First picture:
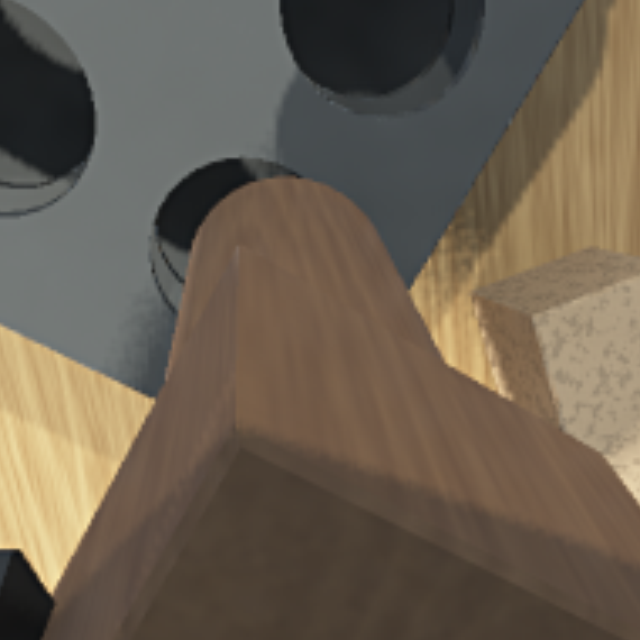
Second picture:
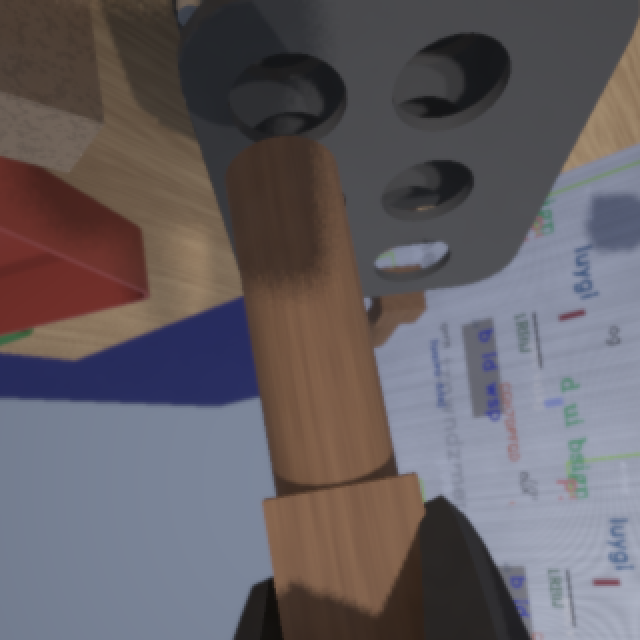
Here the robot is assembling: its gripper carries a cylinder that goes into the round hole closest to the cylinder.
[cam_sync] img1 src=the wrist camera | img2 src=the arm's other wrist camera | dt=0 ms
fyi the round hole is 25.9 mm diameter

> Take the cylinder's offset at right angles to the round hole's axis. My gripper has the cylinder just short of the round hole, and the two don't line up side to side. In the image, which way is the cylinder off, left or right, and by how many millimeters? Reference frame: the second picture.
Left, 3 mm
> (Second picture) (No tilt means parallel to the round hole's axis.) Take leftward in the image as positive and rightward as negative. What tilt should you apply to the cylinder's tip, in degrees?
-3°
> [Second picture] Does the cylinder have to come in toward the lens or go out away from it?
in
